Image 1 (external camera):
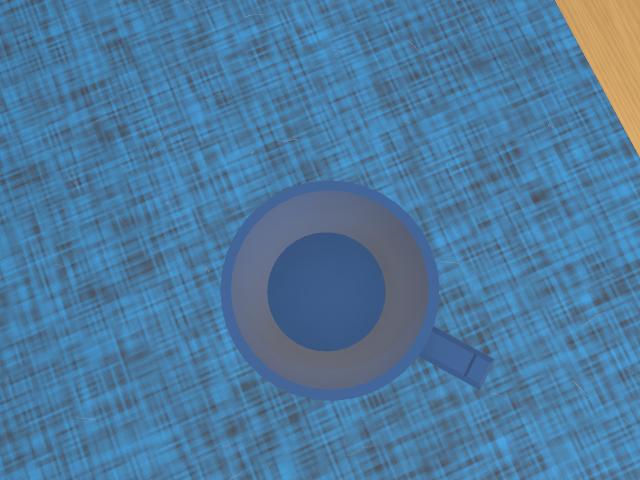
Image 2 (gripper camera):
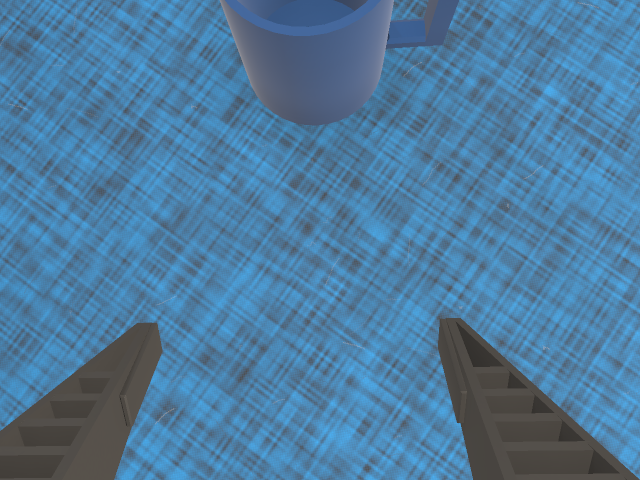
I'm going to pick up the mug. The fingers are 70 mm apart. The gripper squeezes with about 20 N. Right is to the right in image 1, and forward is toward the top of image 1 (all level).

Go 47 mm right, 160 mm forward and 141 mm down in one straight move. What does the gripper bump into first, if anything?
The mug
